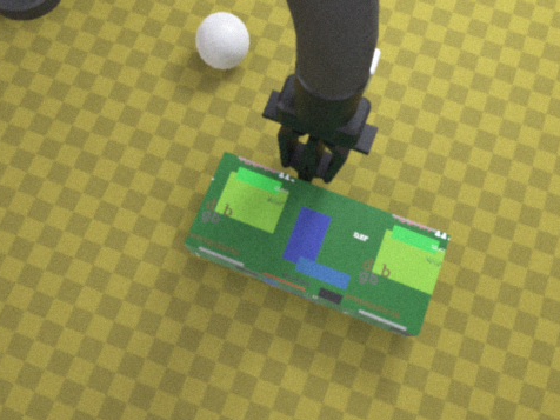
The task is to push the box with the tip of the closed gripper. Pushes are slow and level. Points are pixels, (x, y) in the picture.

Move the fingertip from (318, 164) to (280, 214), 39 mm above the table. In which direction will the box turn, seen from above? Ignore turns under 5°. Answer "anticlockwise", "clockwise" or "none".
anticlockwise
